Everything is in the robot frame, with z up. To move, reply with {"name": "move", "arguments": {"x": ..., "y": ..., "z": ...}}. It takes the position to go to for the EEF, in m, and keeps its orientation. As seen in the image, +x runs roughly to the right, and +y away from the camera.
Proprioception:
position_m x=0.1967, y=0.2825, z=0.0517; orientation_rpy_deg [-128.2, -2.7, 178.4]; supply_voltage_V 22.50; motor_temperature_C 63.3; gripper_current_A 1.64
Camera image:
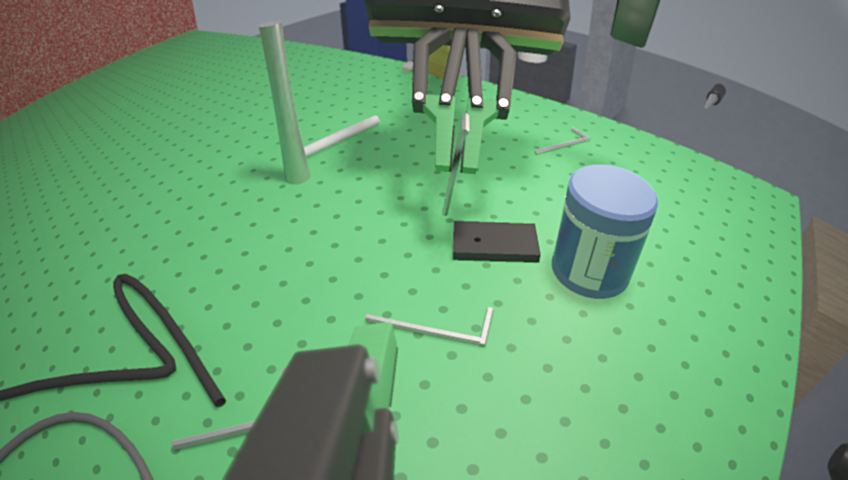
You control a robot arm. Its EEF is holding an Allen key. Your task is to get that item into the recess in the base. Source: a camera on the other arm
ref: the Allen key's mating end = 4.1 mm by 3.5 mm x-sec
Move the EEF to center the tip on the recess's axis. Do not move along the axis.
{"name": "move", "arguments": {"x": 0.2166, "y": 0.2758, "z": 0.0517}}
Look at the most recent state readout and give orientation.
[-128.2, -2.7, 178.4]
